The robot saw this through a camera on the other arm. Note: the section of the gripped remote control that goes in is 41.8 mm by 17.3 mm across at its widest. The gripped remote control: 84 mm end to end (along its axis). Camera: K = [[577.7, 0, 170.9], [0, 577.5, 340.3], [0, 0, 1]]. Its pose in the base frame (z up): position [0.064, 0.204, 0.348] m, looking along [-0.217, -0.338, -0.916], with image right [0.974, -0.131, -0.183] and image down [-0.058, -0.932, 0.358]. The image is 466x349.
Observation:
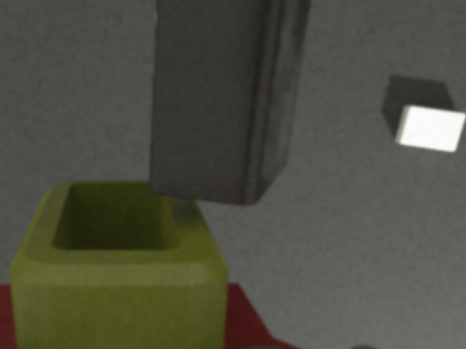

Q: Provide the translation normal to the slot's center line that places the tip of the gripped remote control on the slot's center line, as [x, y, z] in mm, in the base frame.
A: [-16.9, 1.7, 13.3]
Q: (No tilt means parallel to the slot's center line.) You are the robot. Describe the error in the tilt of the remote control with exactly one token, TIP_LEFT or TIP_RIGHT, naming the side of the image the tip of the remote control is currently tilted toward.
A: TIP_LEFT
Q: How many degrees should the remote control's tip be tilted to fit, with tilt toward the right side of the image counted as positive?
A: 2.1°
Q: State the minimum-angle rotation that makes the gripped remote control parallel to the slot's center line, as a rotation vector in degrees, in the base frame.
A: [1, 0, 2]
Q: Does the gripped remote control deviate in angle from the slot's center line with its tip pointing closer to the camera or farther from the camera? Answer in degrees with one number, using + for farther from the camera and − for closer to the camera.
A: -0.2
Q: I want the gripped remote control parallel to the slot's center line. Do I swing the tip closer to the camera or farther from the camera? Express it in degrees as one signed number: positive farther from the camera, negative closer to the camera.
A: 0.2
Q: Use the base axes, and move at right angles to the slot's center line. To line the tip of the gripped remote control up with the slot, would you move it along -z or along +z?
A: +z
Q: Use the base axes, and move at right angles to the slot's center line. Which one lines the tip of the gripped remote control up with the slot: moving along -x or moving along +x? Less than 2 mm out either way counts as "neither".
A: -x
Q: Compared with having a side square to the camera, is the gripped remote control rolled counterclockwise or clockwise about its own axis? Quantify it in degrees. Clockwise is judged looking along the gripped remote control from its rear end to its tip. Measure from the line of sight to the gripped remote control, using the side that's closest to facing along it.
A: 11.0 degrees clockwise
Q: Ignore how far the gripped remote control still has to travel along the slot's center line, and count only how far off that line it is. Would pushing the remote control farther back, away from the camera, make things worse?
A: Yes
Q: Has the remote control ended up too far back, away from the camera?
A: Yes
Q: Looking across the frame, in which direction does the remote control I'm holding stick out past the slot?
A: To the right.
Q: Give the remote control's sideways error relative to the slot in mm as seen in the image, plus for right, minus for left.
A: +19.1 mm
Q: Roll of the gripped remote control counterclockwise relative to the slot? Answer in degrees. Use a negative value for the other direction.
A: -21.8
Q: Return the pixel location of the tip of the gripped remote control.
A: [226, 176]
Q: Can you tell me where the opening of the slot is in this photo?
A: [117, 210]
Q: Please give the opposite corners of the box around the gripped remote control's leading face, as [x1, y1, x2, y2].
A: [143, 155, 288, 208]
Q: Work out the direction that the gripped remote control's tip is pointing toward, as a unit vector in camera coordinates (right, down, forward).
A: [-0.06, 0.89, 0.45]
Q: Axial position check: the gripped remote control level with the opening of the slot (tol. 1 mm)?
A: no
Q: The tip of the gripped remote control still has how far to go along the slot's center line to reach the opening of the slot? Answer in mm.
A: 4.1 mm
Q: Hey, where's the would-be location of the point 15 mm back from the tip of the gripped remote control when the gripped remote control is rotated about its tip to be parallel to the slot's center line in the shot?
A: [232, 86]
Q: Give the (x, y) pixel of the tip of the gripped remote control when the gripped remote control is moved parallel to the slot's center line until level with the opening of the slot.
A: [225, 198]
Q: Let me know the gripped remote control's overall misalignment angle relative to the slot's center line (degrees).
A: 2.1
